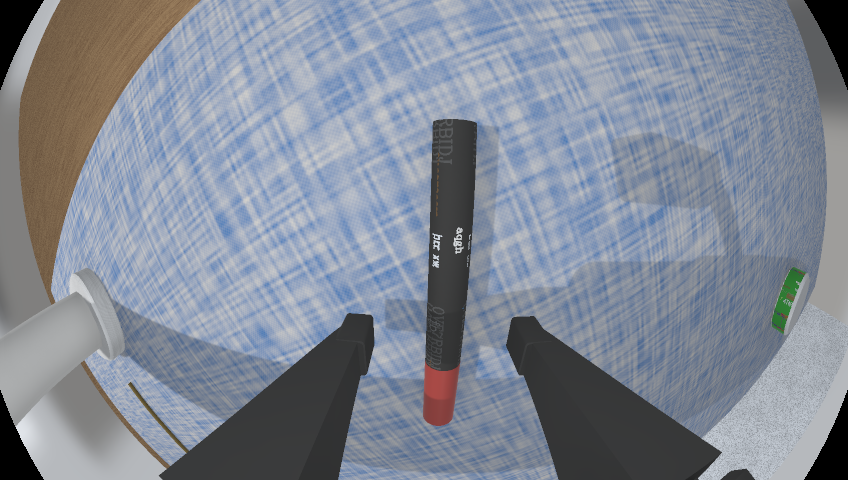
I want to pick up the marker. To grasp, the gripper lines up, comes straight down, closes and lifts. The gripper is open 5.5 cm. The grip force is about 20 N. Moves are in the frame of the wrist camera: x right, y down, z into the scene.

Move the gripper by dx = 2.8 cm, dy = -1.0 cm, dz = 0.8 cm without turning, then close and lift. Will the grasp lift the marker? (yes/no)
no
